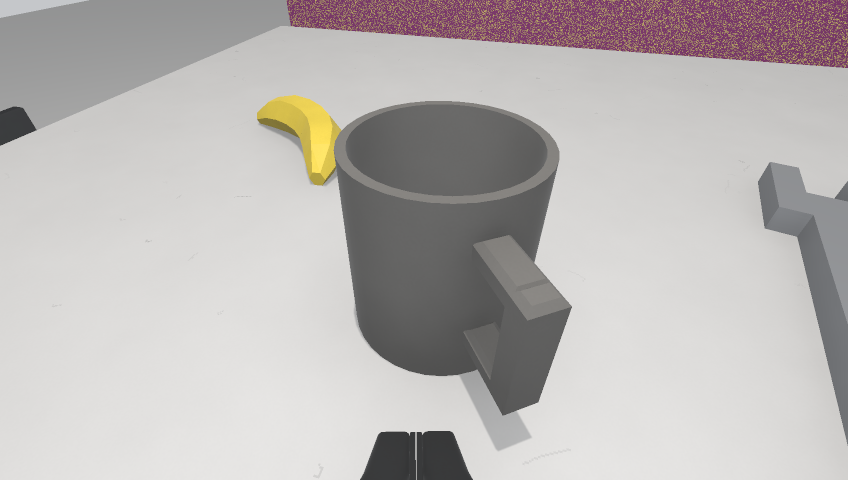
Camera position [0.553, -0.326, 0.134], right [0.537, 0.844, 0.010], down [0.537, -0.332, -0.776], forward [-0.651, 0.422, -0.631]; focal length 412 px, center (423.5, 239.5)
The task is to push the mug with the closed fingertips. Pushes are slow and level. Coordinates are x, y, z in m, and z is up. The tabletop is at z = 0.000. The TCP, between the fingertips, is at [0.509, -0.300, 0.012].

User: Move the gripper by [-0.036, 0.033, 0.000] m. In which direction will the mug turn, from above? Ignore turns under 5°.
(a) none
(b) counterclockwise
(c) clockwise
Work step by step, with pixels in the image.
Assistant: The push goes from [416, 460] to [440, 326].
In the image, it goes mostly up.
The center of mass is at [447, 256]. Projected to the push's height, it's at [444, 295].
The push's line passes through the center of mass.
Pushing up, through the center of mass, slides it with almost no turn.
Answer: a

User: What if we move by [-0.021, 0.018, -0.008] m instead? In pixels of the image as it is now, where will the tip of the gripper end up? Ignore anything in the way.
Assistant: [428, 387]

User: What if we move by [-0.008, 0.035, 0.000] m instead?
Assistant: [493, 381]

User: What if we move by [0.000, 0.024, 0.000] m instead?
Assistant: [481, 417]

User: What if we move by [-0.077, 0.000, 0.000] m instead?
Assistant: [316, 293]
